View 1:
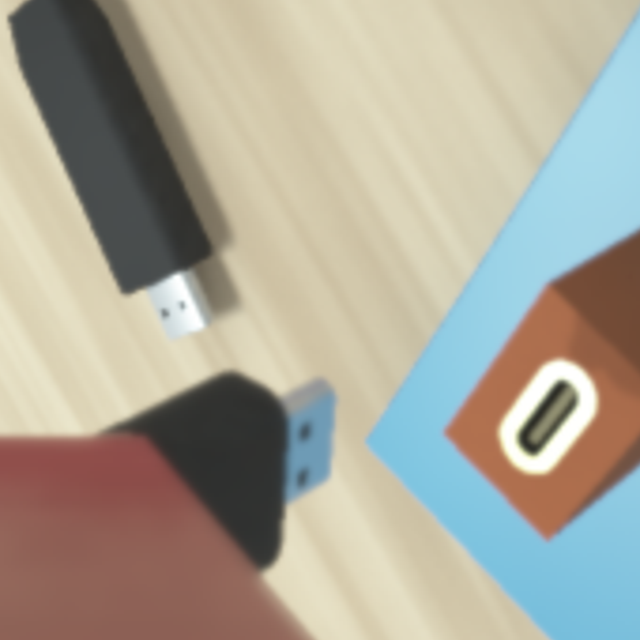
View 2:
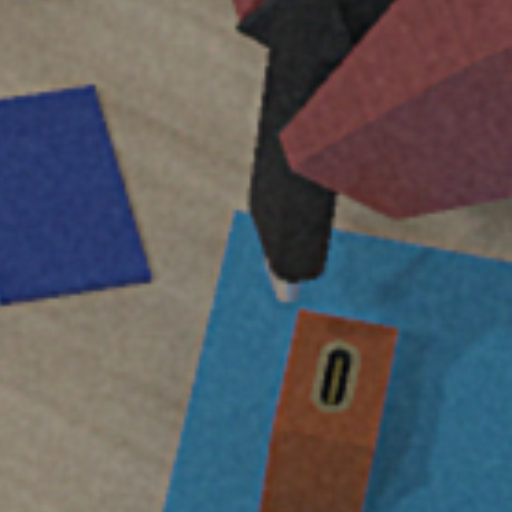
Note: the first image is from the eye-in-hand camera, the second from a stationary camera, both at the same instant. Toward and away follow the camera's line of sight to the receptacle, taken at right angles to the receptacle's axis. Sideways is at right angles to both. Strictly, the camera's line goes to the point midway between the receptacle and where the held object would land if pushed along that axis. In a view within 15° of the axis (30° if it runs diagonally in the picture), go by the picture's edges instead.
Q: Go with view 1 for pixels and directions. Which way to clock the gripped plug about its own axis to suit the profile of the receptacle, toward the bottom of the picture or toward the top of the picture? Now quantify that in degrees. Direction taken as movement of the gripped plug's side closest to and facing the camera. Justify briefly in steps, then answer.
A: Across its tip, its midline runs from (318, 480) to (325, 376)
Matched to the receptacle, that would run from (299, 465) to (345, 391)
So it's rolled about 26° toward the top of the picture
=> down, 26°

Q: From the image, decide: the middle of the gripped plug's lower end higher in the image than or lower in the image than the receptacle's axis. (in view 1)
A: higher

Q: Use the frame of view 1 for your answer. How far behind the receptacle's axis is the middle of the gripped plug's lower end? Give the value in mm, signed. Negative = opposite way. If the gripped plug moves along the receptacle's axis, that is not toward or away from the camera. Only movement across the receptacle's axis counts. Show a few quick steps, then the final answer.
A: View 1: tip at (321, 429), receptacle at (547, 418)
View 2: tip at (280, 276), receptacle at (336, 377)
Let g be the gap along the axis, d the offset away from view 1's camera, and s the offset downward in view 1
s ≈ -8.0 mm
In view 1 it looks 12.9 mm out along the axis: 0.66 g + 0.75 d + 0.04 s = 12.9
In view 2 it looks 10.4 mm out along the axis: 0.59 g - 0.77 d - 0.25 s = 10.4
Solving: g = 17.3 mm, d = 2.4 mm
=> 2.4

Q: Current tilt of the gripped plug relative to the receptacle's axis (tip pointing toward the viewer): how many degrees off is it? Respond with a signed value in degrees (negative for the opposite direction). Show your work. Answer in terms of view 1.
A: Tip at (321, 429)
10 mm back along its center line: (219, 487)
If it were straight, that would be at (218, 489)
The difference has a component of 2.2 px toward the viewer
At about 9.38 px/mm, that's 2.2 / 9.38 = 0.2 mm
Its rear end leans asin(0.2 / 10) = 1° that way, so its tip points away from the viewer
=> -1

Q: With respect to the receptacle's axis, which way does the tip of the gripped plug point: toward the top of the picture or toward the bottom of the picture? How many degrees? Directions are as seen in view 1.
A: down, 1°
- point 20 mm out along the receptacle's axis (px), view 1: (380, 534)
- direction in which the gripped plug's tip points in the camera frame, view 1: [0.69, -0.34, 0.64]
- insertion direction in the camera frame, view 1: [0.69, -0.36, 0.63]
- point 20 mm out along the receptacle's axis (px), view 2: (354, 275)
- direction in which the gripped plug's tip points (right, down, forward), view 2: [0.01, 0.59, 0.81]
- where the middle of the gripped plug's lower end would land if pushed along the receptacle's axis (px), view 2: (266, 364)
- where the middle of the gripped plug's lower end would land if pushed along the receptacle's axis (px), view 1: (470, 342)
